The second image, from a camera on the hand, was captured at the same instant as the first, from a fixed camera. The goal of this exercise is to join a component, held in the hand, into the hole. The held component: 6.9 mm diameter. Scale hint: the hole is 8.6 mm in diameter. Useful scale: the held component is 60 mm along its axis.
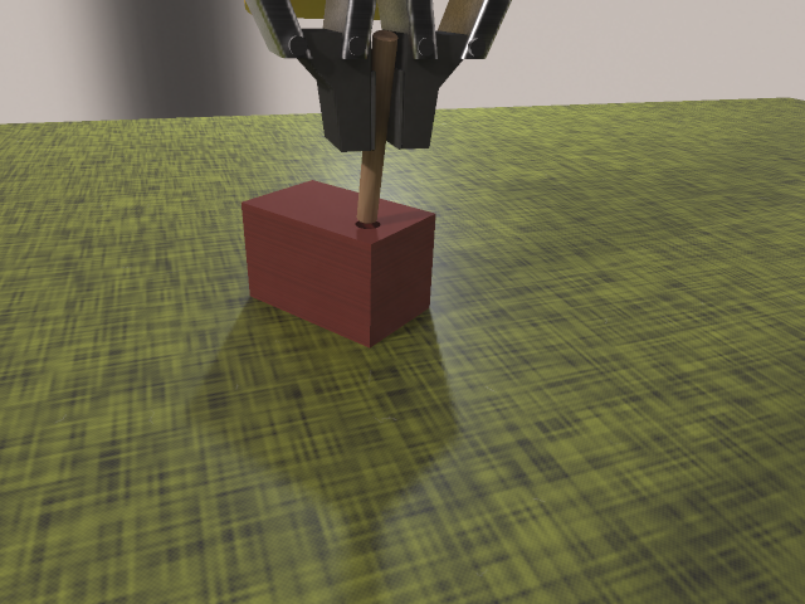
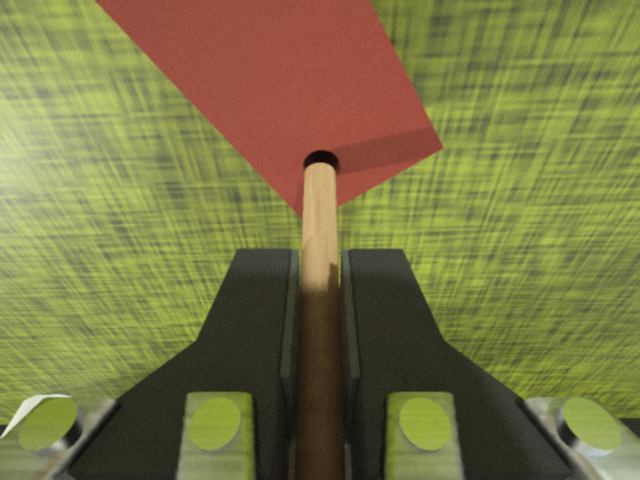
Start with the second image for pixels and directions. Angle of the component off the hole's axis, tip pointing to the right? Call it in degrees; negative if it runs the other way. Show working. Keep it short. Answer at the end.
Tip at [319, 172]
50 mm back along its center line: [319, 427]
If it were straight, that would be at [319, 401]
The difference has a component of 0.4 px to the right
At about 7.79 px/mm, that's 0.4 / 7.79 = 0.1 mm
Its back end leans asin(0.1 / 50) = 0° that way
So: 0

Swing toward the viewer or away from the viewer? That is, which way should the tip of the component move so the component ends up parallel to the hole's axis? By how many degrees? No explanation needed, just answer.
away, 15 deg

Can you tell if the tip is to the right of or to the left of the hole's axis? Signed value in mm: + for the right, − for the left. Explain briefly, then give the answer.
Tip at [319, 172], hole at [321, 167]
Gap along the axis ≈ 1.9 mm
Pushed straight in, it lands at [320, 167]
Its miss has a component of 1.7 px to the left
Scale that way ≈ 4.4 px/mm
Offset = 1.7 / 4.4 = 0.4 mm
So: -0.4
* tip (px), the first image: [366, 219]
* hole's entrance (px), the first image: [367, 224]
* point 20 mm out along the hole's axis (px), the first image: [368, 165]
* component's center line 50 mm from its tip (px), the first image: [381, 71]
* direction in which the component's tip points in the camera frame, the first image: [-0.12, 0.73, 0.68]
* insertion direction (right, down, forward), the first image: [-0.04, 0.88, 0.47]
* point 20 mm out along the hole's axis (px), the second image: [321, 222]
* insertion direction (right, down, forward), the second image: [0.00, -0.67, 0.74]
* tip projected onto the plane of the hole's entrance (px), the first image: [366, 224]
